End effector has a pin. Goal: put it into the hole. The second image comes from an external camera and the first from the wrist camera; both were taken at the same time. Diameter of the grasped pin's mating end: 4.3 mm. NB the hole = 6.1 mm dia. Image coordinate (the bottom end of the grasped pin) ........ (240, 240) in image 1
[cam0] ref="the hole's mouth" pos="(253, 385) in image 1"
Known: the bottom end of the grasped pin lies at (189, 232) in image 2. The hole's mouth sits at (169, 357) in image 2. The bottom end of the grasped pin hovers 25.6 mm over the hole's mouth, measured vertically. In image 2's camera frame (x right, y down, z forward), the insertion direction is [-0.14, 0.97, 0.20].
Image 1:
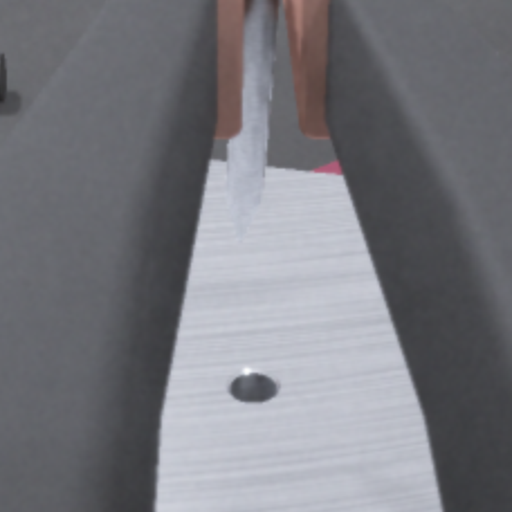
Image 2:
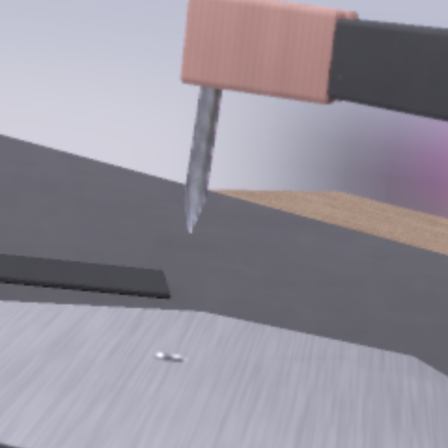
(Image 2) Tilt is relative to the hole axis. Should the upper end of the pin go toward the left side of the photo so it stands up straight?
Yes
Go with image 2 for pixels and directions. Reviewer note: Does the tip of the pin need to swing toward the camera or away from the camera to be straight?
The tip needs to swing 3° away from the camera.
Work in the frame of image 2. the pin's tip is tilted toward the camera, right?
yes
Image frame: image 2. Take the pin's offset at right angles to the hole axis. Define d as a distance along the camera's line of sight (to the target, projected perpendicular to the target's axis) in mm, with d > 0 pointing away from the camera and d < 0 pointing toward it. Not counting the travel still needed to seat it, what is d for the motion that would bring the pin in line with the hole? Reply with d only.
2.2
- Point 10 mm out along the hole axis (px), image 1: (254, 329)
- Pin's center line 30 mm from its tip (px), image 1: (257, 14)
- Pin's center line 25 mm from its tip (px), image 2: (209, 104)
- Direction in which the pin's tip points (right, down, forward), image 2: [-0.17, 0.97, 0.15]
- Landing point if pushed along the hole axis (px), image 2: (175, 360)
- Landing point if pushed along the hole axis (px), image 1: (238, 394)
